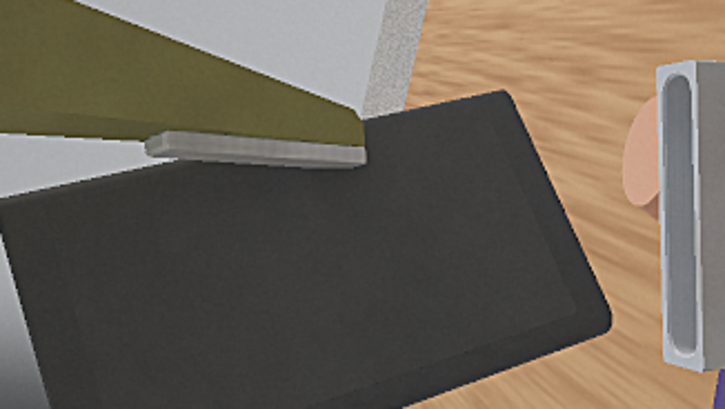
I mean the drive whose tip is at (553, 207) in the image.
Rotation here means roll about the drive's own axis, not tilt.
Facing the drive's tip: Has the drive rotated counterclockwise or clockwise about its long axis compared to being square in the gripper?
clockwise

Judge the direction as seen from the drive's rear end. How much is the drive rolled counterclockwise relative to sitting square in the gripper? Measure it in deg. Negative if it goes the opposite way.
+18

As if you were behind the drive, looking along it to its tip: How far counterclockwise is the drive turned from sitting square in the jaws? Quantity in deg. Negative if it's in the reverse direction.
+18
